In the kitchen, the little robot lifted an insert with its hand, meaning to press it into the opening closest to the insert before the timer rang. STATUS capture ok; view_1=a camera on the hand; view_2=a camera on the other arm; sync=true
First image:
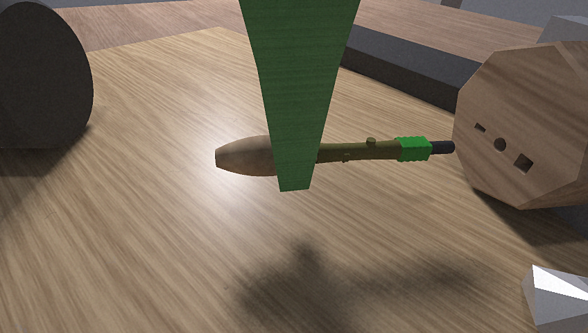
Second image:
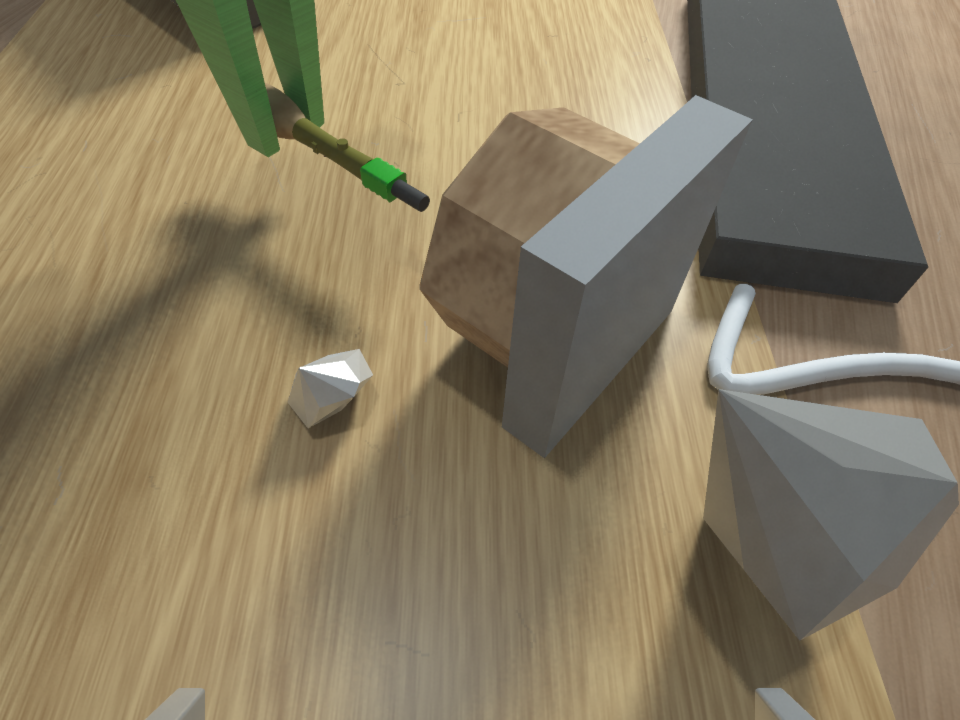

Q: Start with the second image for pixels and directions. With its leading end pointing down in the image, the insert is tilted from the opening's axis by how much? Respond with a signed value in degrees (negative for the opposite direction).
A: 0
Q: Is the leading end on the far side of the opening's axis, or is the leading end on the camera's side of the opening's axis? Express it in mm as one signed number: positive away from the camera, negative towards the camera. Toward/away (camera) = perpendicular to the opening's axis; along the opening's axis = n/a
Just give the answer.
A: -2.7
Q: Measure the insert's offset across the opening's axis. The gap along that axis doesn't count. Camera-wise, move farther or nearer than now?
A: Farther
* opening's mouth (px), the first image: (499, 144)
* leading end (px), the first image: (450, 147)
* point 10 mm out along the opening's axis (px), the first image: (476, 146)
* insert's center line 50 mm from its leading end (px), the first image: (320, 153)
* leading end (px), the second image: (424, 204)
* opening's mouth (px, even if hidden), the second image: (492, 243)
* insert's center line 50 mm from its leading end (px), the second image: (305, 132)
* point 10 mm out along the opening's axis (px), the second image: (465, 226)
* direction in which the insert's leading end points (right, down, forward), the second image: [0.77, 0.53, -0.36]
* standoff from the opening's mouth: 23.3 mm
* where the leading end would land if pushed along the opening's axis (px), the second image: (488, 242)
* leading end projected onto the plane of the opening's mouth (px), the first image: (505, 144)
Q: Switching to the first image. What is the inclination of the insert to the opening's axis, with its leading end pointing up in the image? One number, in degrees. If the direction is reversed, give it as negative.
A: 0
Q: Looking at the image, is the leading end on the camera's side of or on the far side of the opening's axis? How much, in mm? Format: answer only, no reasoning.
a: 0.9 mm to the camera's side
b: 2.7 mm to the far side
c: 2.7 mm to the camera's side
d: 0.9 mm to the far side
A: c
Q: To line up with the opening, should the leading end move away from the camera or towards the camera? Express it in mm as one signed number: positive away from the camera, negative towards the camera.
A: +2.7
